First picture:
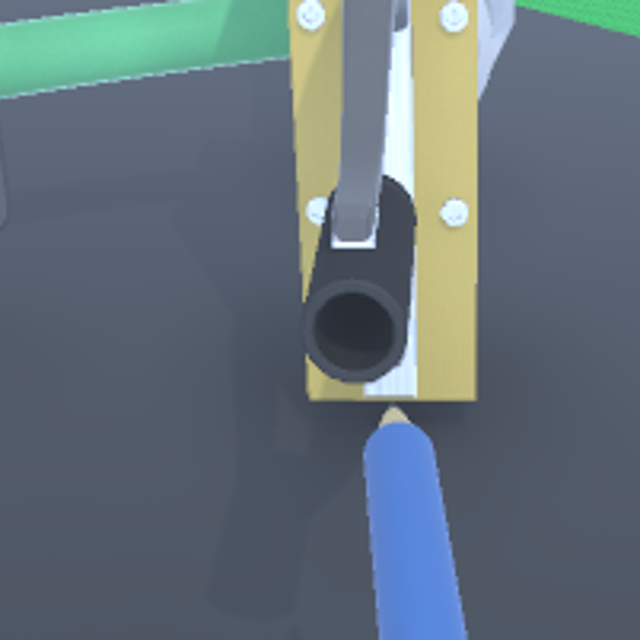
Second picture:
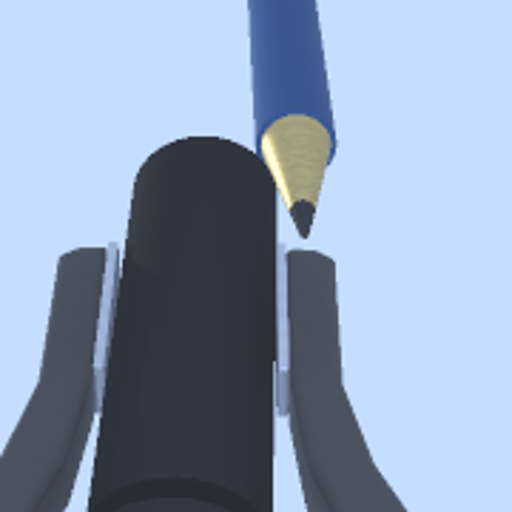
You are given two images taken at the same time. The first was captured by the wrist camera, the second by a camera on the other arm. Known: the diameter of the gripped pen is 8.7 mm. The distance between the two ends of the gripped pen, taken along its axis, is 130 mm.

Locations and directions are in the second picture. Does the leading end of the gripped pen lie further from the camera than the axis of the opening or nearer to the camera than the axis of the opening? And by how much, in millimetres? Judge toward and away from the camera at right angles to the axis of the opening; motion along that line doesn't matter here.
Further, 4.6 mm
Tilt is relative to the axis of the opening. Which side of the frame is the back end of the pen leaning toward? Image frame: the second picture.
Left
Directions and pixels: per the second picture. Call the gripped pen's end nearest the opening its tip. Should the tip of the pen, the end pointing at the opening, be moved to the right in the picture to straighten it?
No
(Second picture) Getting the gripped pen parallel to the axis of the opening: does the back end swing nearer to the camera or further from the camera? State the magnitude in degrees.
Nearer, 5°
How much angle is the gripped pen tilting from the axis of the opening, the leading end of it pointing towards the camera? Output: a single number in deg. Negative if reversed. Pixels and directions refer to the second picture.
+5
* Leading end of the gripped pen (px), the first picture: (392, 405)
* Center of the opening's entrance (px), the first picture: (353, 333)
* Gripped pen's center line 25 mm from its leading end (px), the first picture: (401, 477)
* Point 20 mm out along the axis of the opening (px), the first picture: (344, 393)
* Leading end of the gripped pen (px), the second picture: (304, 234)
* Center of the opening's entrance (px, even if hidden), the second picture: (205, 194)
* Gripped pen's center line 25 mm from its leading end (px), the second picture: (292, 115)
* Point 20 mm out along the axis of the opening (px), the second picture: (213, 85)
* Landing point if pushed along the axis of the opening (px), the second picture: (304, 236)
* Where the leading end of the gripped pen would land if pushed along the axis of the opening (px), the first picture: (392, 405)
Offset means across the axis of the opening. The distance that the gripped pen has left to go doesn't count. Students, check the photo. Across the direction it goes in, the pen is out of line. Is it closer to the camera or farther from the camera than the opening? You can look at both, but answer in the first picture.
Farther
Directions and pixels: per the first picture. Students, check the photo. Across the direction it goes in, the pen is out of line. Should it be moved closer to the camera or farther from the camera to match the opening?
Closer
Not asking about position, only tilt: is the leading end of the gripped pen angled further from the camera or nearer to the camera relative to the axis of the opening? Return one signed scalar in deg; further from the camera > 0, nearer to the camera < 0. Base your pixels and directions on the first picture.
+3
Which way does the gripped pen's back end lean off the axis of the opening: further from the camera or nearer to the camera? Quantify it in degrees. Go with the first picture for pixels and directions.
Nearer, 3°
